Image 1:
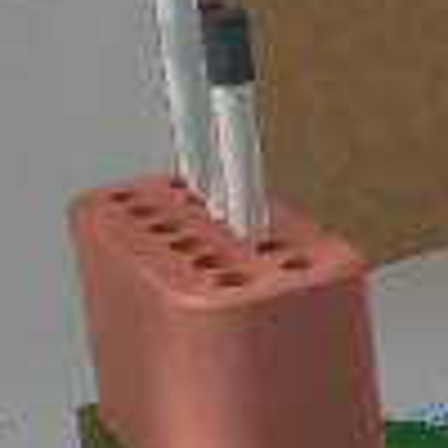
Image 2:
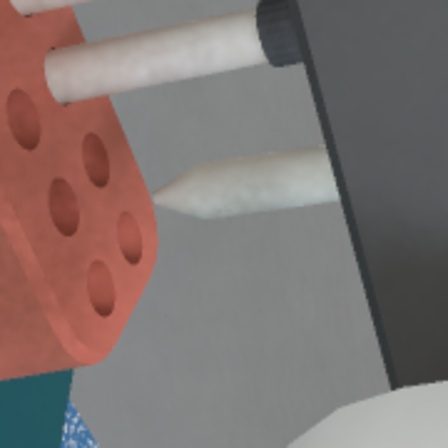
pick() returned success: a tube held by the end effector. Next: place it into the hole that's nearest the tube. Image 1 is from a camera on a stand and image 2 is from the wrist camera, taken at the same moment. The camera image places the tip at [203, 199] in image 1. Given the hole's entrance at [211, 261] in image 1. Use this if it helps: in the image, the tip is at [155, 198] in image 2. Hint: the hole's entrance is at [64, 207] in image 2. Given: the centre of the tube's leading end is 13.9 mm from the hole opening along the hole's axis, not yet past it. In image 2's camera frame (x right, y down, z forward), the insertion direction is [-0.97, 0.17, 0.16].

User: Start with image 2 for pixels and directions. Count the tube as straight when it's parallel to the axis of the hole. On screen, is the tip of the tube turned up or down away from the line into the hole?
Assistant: up

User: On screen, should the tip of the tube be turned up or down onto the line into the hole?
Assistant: down

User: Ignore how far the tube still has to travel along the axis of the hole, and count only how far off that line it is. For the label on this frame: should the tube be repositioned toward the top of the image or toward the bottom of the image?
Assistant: Top

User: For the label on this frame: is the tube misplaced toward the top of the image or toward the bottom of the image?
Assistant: Bottom
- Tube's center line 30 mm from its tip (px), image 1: [184, 59]
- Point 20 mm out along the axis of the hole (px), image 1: [198, 169]
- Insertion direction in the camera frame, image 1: [0.11, 0.92, 0.38]
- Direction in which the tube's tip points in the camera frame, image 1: [0.11, 0.90, 0.42]
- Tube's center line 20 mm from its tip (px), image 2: [289, 178]
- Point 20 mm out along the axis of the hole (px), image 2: [193, 182]
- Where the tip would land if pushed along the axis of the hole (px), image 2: [66, 215]
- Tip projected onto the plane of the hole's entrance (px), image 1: [212, 263]

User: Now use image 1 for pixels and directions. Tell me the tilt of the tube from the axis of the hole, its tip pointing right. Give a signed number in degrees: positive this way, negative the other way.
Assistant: 0

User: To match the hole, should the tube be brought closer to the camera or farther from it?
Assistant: Farther

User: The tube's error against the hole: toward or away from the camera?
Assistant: Toward
